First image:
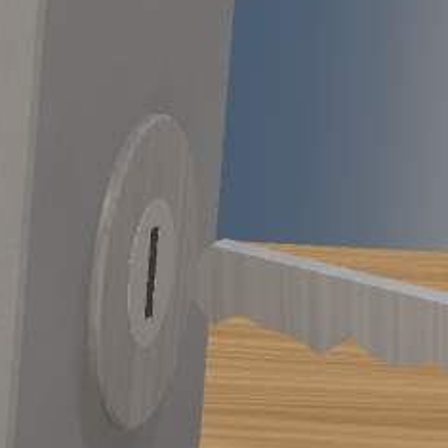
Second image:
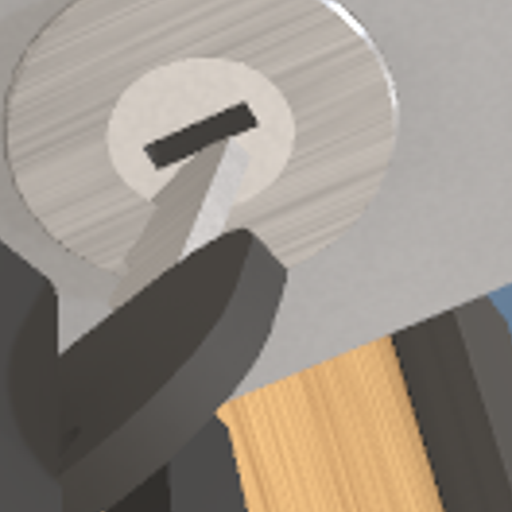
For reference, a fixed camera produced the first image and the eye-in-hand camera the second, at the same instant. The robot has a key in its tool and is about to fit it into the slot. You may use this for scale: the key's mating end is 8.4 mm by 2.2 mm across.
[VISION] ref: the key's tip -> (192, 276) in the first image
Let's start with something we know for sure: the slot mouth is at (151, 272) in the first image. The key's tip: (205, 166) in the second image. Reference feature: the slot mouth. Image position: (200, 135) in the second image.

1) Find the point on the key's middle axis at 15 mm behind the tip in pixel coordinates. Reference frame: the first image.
(327, 311)
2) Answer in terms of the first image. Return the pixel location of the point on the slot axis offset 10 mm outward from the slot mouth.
(253, 285)
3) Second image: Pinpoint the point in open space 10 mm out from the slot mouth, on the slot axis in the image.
(207, 213)
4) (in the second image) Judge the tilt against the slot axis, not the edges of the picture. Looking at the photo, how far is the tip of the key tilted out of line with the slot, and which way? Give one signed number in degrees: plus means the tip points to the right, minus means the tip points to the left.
10°
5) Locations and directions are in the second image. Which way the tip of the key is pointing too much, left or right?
It points too much to the right.
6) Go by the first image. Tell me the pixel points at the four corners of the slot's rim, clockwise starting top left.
(150, 228), (158, 225), (152, 316), (143, 320)
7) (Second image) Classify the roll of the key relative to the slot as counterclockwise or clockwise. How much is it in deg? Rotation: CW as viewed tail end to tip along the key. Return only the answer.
16 degrees counterclockwise
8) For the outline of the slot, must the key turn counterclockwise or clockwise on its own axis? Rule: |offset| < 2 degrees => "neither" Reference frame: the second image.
clockwise
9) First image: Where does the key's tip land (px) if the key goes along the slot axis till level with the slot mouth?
(151, 271)
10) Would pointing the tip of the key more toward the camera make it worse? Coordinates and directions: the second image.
No
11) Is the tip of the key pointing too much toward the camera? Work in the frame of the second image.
No
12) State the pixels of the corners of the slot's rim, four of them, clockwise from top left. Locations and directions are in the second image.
(141, 146), (244, 100), (260, 125), (157, 170)
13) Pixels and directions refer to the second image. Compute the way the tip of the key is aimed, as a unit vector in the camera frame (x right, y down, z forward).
[0.19, -0.31, 0.93]
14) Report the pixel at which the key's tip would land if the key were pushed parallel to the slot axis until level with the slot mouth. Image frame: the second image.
(202, 135)
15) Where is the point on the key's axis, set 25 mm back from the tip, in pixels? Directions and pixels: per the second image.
(148, 296)
